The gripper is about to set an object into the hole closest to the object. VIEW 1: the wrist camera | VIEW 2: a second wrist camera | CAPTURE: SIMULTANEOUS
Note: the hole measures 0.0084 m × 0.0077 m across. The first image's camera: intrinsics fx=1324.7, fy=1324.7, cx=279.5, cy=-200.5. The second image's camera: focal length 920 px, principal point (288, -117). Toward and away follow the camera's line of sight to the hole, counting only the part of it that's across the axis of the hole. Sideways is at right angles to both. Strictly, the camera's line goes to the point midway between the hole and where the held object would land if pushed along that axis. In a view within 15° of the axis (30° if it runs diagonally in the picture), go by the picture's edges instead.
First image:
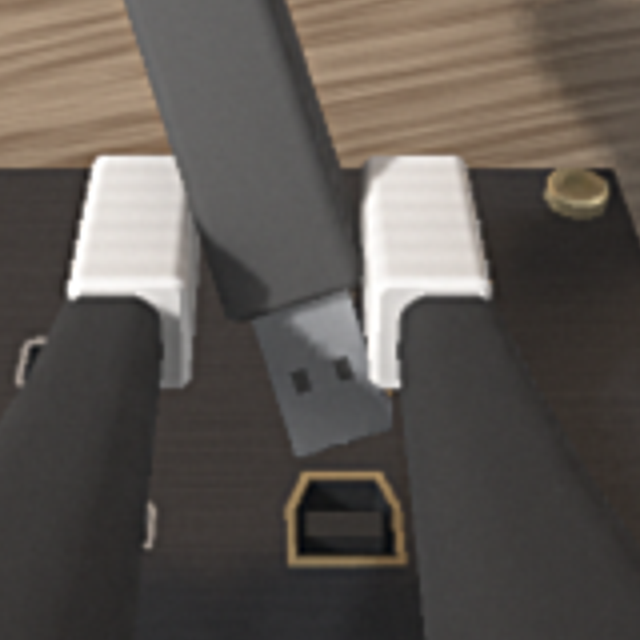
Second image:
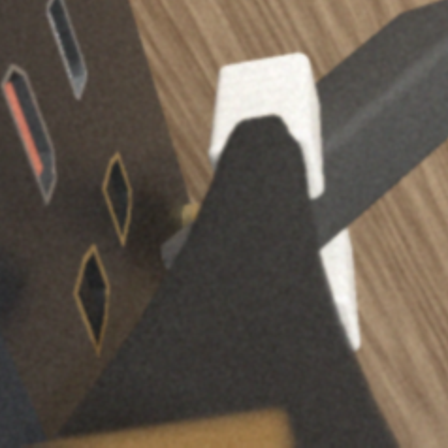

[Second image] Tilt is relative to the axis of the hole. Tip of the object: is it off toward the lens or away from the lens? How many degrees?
Toward the lens, 5°
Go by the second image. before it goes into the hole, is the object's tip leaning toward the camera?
yes
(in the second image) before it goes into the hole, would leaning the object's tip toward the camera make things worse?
yes
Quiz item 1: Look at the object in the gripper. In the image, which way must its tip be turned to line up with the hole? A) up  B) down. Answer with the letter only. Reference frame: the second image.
A
